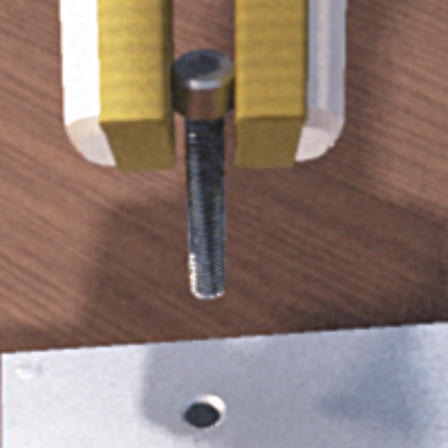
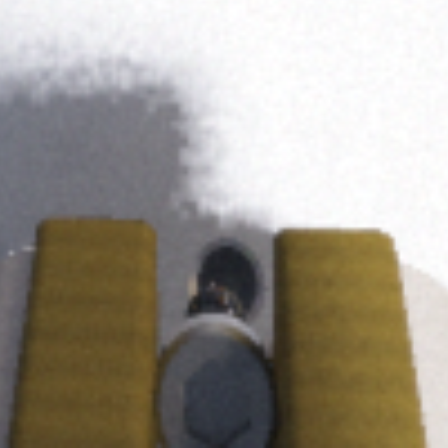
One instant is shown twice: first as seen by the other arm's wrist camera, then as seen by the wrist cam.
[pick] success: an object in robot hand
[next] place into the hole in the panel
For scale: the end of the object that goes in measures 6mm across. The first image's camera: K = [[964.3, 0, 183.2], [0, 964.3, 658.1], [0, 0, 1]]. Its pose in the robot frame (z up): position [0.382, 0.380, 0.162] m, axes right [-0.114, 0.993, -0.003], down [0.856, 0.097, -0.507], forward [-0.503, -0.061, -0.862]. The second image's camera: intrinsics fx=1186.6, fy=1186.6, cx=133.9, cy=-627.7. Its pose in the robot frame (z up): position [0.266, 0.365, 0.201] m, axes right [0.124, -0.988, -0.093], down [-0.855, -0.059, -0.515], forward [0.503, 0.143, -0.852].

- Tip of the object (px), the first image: x=207, y=287
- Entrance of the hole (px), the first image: x=202, y=411
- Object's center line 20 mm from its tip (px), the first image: x=205, y=176
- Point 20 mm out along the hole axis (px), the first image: x=204, y=329
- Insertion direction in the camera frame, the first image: [0.00, 0.51, 0.86]
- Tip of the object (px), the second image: x=215, y=322
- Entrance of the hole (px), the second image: x=227, y=284
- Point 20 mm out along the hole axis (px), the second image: x=222, y=311
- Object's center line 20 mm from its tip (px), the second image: x=215, y=361
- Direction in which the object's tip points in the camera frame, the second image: [0.06, 0.52, 0.85]
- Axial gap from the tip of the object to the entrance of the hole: 29.1 mm
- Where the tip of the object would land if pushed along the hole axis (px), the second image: x=223, y=281
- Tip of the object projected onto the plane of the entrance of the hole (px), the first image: x=204, y=412

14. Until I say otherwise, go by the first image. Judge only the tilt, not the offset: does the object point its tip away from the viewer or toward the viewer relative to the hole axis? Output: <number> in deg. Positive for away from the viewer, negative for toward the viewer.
0

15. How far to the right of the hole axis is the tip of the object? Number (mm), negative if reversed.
0.4

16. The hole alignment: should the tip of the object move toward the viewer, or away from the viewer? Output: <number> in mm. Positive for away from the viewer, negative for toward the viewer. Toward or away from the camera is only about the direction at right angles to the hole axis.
0.3

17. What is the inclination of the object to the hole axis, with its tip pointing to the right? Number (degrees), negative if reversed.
2

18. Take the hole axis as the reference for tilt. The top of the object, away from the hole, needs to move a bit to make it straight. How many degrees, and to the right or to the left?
2° to the right

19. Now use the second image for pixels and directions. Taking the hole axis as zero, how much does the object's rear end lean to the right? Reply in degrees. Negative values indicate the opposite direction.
2

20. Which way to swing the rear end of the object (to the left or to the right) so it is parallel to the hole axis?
Left

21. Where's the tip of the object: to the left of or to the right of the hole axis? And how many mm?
0.4 mm left
